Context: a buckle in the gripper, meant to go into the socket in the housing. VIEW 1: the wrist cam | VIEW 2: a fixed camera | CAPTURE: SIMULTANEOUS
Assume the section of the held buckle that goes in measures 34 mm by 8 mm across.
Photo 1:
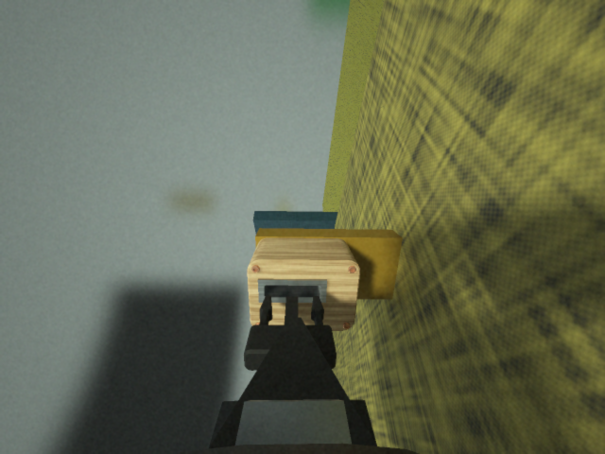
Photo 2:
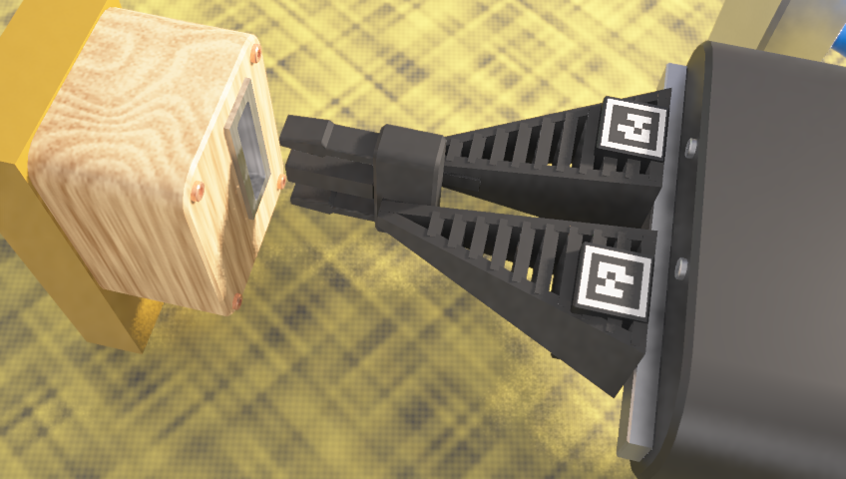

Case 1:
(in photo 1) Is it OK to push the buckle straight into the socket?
Yes. It's lined up and straight, so slide it straight in.
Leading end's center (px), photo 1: (292, 301)
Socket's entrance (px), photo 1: (292, 291)
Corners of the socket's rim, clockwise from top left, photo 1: (263, 285), (321, 285), (320, 297), (264, 297)
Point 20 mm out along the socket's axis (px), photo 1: (291, 313)
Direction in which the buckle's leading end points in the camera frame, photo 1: [-0.02, -0.31, 0.95]
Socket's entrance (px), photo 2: (252, 153)
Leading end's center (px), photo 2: (289, 161)
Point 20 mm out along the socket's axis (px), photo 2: (326, 169)
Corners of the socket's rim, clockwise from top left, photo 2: (248, 98), (265, 177), (256, 202), (236, 126)
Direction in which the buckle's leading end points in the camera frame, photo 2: [-0.98, -0.21, 0.07]
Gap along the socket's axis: 10.1 mm
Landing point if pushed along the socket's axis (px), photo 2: (252, 153)
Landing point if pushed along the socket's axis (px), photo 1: (292, 291)

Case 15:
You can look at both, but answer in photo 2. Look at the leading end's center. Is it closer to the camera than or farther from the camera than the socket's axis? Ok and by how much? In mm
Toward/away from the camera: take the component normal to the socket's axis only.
0.0 mm
